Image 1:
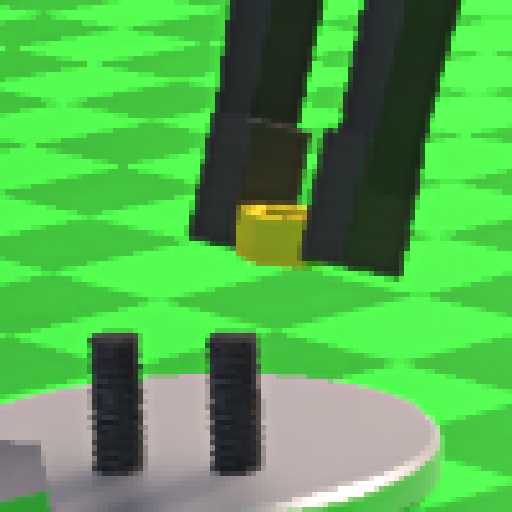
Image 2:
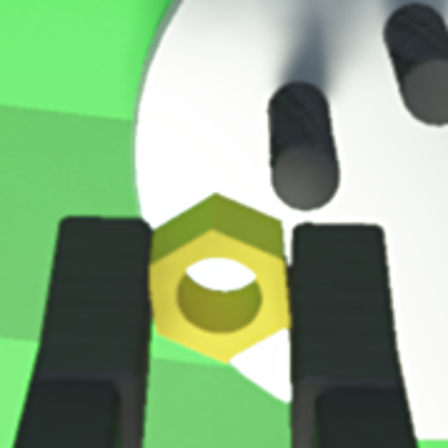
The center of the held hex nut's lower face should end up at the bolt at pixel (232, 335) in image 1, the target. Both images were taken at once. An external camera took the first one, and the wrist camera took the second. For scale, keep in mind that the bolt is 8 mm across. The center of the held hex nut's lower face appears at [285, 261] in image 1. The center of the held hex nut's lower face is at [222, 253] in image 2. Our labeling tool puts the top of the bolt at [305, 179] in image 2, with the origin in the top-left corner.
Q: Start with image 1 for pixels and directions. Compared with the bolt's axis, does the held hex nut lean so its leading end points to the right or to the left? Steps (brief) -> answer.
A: Leading end at [285, 261]
10 mm back along its center line: [291, 190]
If it were straight, that would be at [282, 190]
The difference has a component of 8.7 px to the right
At about 7.05 px/mm, that's 8.7 / 7.05 = 1.2 mm
Its tail end leans asin(1.2 / 10) = 7° that way, so its leading end points to the left
=> Left

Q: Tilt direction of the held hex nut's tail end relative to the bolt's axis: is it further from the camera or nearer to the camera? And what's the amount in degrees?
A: Further, 4°

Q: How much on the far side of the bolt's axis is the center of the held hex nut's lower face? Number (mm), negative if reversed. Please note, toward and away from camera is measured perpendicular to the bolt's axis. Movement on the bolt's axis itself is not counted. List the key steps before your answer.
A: Image 1: leading end at [285, 261], bolt at [232, 335]
Image 2: leading end at [222, 253], bolt at [305, 179]
Let g be the gap along the axis, d the offset away from image 1's camera, and s the offset to the right in image 1
s ≈ 8.0 mm
In image 1 it looks 9.8 mm out along the axis: 0.97 g + 0.24 d = 9.8
In image 2 it looks -9.0 mm across the axis (right is positive): 0.62 d - 0.78 s = -9.0
Solving: g = 11.2 mm, d = -4.5 mm
=> -4.5
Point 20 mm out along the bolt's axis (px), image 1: [226, 195]
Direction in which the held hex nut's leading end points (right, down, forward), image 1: [-0.08, 0.99, -0.07]
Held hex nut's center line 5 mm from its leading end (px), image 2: [220, 285]
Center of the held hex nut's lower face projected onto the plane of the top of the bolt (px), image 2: [224, 201]
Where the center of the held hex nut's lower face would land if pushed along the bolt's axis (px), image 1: [288, 340]

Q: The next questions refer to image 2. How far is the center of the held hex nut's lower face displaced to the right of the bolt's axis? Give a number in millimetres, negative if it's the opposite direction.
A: -8.9
